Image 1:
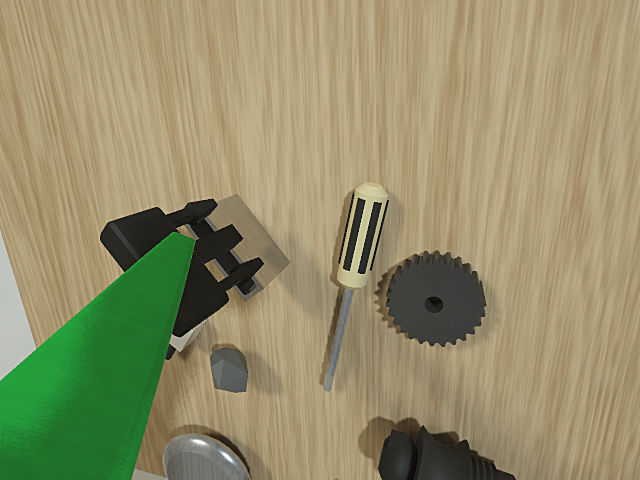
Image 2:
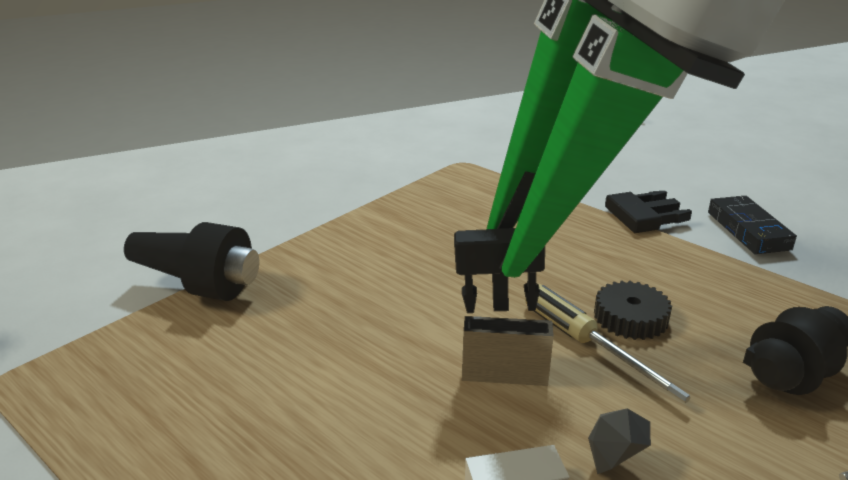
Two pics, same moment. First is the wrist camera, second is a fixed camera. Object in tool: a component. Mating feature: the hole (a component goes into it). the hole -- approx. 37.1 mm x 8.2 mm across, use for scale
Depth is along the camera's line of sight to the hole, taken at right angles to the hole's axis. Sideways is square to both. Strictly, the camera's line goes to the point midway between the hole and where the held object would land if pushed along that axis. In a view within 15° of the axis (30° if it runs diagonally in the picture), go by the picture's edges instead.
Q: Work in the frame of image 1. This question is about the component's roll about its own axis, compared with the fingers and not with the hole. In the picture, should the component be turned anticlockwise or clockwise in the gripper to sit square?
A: anticlockwise
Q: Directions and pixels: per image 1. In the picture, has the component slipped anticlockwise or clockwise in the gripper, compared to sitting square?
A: clockwise
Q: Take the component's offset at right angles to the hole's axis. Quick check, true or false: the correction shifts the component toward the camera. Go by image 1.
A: False
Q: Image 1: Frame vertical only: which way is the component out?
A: Toward the top
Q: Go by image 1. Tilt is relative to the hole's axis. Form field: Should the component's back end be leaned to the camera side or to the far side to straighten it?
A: The back end should be leaned 8° to the camera side.
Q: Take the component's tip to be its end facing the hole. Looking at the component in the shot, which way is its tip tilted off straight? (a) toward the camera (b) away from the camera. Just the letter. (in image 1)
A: a
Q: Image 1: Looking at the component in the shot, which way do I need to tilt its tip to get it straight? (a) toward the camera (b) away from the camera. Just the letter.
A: b
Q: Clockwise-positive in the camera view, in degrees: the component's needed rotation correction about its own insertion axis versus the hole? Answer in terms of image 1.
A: 3°
